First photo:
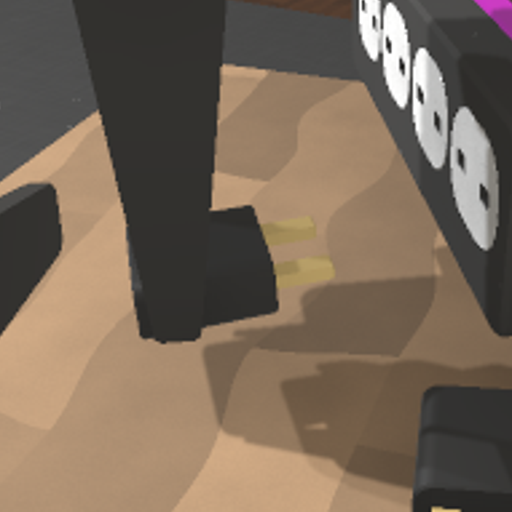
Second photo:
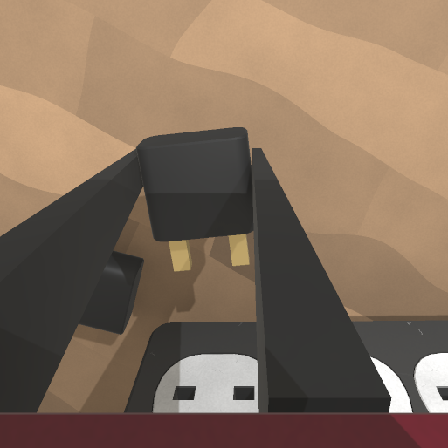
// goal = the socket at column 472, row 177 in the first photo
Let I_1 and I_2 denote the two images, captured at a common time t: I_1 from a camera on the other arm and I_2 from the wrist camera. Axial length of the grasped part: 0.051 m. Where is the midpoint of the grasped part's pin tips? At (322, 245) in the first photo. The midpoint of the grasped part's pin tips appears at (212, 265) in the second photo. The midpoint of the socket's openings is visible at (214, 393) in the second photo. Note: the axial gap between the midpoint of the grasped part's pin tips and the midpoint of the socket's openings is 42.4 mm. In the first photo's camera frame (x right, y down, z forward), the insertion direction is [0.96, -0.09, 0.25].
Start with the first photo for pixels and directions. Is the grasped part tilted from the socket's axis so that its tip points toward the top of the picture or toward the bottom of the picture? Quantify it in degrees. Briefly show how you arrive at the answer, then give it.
Tip at (322, 245)
50 mm back along its center line: (136, 279)
If it were straight, that would be at (134, 265)
The difference has a component of 13.8 px toward the bottom of the picture
At about 3.79 px/mm, that's 13.8 / 3.79 = 3.6 mm
Its back end leans asin(3.6 / 50) = 4° that way, so its tip points toward the top of the picture
So: up, 4°
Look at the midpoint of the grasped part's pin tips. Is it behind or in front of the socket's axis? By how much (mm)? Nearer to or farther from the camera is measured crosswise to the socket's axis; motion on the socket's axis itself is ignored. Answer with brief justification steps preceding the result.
The first photo: tip at (322, 245), socket at (472, 177)
The second photo: tip at (212, 265), socket at (214, 393)
Let g be the gap along the axis, d the offset away from the first photo's camera, and s the offset downward in the first photo
s ≈ 14.7 mm
In the first photo it looks 43.1 mm out along the axis: 0.96 g + 0.29 d - 0.01 s = 43.1
In the second photo it looks 3.4 mm across the axis (right is positive): 0.94 d - 0.35 s = 3.4
Solving: g = 42.3 mm, d = 9.1 mm
So: behind, 9.1 mm
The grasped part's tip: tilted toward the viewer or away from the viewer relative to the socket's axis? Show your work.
If it were straight, the grasped part would be seen about 83° from end-on
It's seen about 81° from end-on
Its back end leans 83 - 81 = 2° toward the viewer, so its tip points away from the viewer
So: away
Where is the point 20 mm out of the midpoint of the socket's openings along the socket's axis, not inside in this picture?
(402, 184)
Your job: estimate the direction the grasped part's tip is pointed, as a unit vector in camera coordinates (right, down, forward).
[0.94, -0.16, 0.29]
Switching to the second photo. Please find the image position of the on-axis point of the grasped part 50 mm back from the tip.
(193, 138)
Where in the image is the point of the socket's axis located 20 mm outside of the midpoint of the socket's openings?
(210, 350)
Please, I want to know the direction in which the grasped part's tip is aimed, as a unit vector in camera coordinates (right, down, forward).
[0.11, 0.96, 0.25]
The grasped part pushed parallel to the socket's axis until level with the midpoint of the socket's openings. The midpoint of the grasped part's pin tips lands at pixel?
(219, 353)
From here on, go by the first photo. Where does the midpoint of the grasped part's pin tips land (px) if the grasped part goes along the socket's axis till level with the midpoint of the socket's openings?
(468, 229)
